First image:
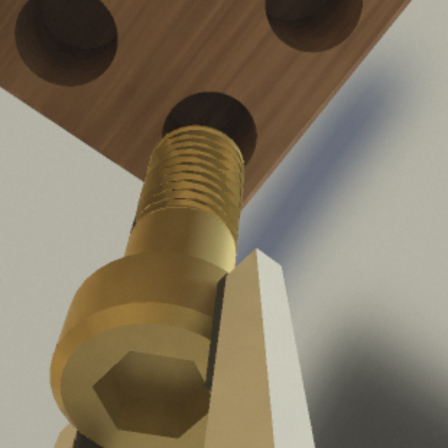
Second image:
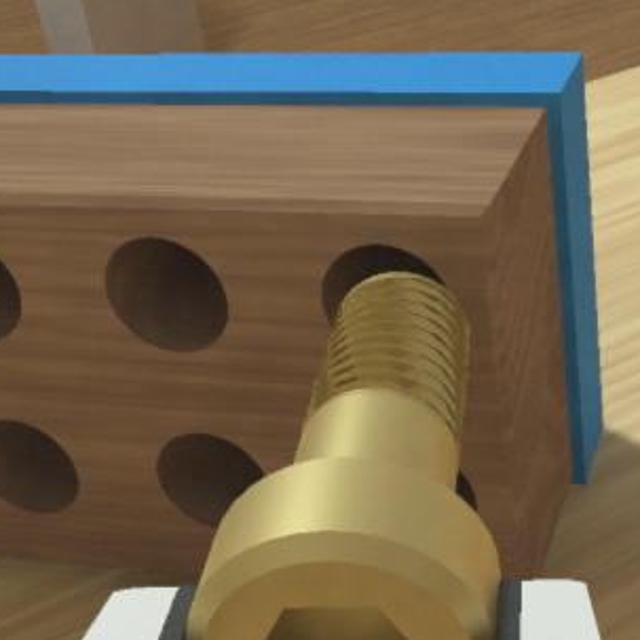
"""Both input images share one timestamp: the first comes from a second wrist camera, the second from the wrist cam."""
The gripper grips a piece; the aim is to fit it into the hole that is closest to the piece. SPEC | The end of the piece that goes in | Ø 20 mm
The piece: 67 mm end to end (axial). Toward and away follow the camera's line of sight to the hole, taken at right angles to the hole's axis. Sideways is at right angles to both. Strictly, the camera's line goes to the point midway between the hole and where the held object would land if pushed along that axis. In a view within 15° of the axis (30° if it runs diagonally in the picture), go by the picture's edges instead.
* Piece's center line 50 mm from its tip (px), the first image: (169, 318)
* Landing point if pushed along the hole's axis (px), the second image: (416, 306)

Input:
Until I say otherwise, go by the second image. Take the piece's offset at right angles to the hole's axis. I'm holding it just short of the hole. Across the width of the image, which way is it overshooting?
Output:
To the right.

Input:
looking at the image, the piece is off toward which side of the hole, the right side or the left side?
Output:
the right side
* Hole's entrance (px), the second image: (387, 306)
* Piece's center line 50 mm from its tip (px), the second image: (360, 553)
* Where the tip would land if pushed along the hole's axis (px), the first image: (197, 154)

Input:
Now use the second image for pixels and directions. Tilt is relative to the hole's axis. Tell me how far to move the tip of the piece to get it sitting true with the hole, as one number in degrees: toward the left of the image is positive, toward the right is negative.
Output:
-10°

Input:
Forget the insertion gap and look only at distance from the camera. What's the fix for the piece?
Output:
Move it away from the camera.

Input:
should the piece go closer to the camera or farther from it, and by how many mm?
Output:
farther from the camera, 3 mm
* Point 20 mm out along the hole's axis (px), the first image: (213, 168)
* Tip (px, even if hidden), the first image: (198, 164)
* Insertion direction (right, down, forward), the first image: [-0.12, -0.35, 0.93]
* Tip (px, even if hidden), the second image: (402, 329)
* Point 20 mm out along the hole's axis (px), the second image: (341, 377)

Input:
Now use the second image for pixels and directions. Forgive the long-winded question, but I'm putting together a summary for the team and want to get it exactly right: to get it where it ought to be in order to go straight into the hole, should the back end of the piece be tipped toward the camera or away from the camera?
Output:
Away

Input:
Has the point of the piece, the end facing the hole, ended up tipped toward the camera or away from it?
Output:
Away from it
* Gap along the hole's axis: 7 mm
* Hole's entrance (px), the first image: (209, 137)

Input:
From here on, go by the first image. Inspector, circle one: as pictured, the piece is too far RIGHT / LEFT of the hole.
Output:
Left

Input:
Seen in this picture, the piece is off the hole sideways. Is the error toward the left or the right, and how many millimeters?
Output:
Toward the left, 3 mm
